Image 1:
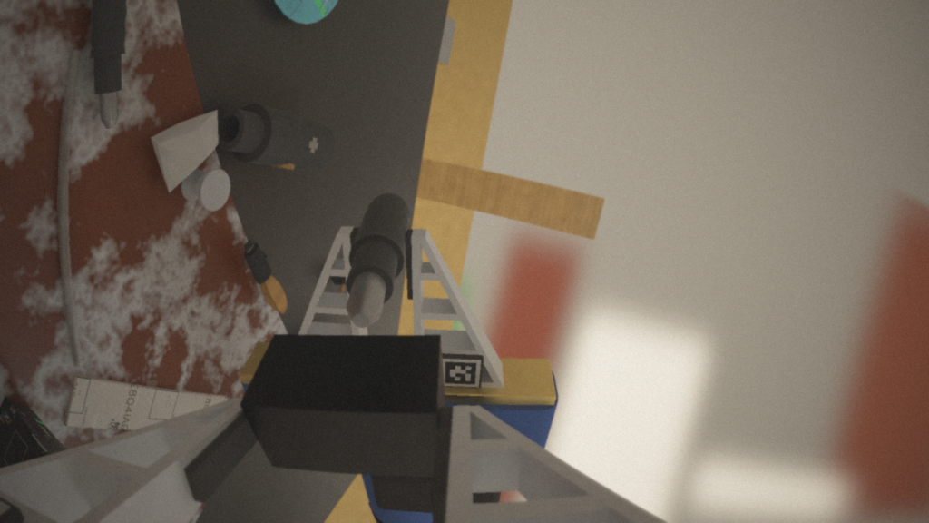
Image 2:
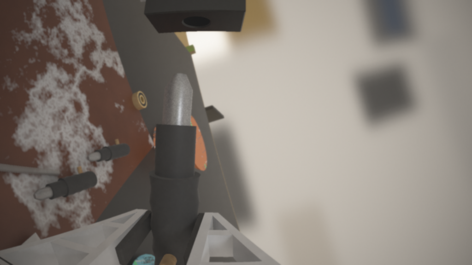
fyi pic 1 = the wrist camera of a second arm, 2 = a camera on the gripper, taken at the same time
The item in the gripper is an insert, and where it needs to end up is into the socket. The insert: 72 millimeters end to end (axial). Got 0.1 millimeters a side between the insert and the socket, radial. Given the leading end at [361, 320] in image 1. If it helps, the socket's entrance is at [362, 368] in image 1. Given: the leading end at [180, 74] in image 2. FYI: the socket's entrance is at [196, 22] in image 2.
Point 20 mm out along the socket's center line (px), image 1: [377, 310]
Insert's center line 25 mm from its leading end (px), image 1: [373, 270]
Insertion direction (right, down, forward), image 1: [0.01, 0.49, -0.87]
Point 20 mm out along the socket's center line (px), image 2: [194, 77]
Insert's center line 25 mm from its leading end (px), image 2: [175, 152]
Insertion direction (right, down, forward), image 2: [0.01, -1.00, -0.06]
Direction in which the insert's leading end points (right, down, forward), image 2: [0.06, -1.00, -0.03]
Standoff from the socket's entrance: 19.4 mm
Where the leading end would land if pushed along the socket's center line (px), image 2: [183, 19]
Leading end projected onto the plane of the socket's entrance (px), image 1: [344, 377]

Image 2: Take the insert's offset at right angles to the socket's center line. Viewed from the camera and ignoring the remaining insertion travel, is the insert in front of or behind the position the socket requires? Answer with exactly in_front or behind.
in_front

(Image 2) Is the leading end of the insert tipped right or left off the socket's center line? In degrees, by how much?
3 degrees right

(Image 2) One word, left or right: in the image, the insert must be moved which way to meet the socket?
right

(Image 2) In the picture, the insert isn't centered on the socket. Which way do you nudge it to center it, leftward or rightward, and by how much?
Rightward, 4.6 mm

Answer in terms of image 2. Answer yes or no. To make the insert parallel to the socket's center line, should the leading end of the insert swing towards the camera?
Yes

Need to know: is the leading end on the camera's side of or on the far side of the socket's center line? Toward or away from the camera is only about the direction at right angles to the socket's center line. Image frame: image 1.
Far side
